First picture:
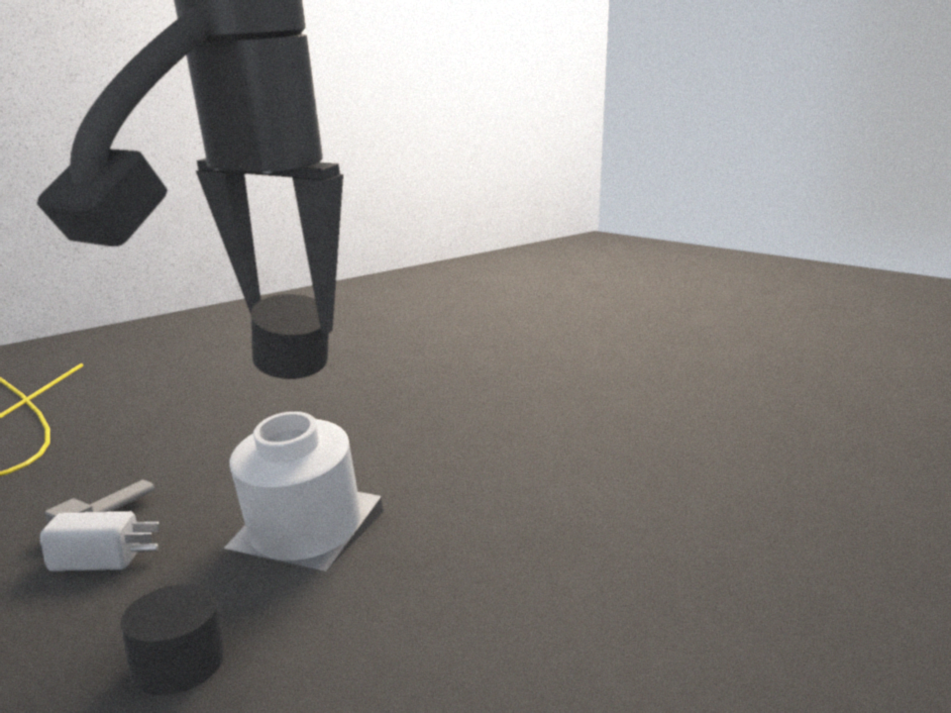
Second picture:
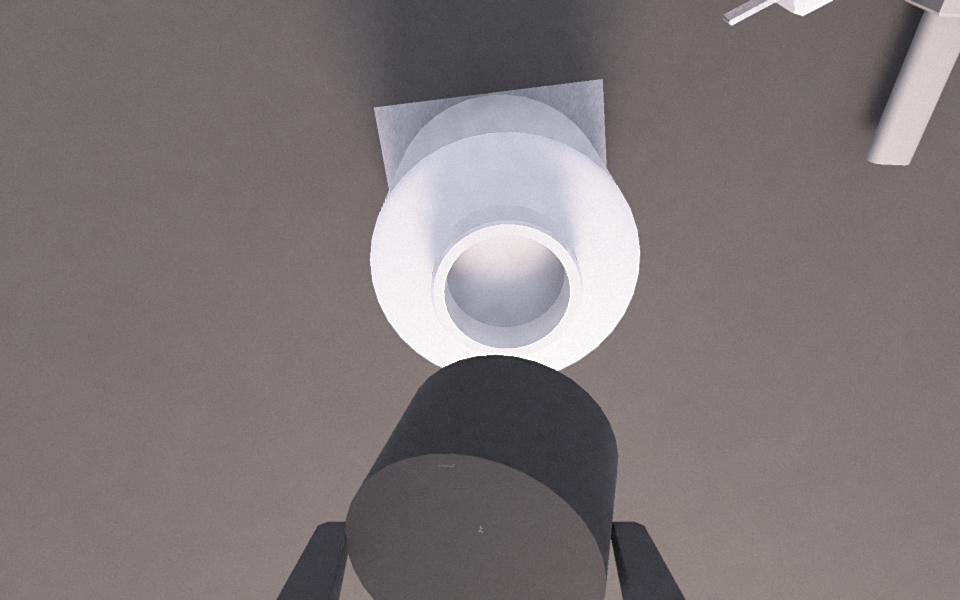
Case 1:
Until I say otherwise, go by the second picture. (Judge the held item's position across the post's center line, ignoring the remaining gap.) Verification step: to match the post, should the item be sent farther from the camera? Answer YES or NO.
NO
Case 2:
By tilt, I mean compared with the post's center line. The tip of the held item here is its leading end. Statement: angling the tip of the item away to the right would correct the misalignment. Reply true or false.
false
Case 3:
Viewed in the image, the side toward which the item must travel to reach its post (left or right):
Right
